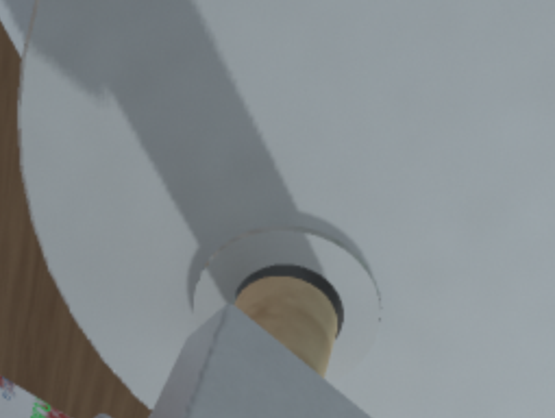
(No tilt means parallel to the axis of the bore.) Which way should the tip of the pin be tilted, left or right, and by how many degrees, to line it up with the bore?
Left, 4 degrees
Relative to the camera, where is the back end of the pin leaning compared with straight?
Away from the camera
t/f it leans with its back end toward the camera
false
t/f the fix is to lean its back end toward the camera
true
